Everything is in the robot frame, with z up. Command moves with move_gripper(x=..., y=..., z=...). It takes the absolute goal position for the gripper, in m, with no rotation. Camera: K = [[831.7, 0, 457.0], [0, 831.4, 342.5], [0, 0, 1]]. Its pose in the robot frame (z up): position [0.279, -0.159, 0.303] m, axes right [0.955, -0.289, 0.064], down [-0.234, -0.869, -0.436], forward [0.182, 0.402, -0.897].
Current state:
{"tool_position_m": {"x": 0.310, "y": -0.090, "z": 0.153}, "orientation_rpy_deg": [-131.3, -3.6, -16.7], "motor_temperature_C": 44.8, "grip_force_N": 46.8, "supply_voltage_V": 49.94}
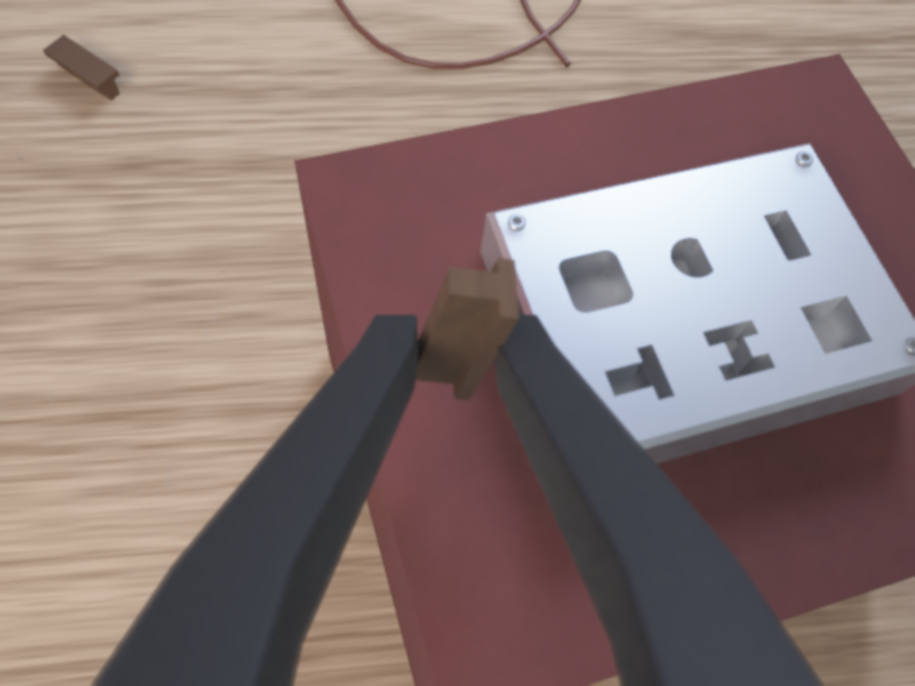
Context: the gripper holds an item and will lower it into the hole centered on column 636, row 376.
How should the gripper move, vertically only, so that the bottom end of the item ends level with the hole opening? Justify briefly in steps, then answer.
Now at {"x": 0.310, "y": -0.090, "z": 0.153}
Move by {"x": 0.000, "y": 0.000, "z": -0.003}
x: 0.310 + 0.000 = 0.310
y: -0.090 + 0.000 = -0.090
z: 0.153 - 0.003 = 0.150
=> move_gripper(x=0.310, y=-0.090, z=0.150)
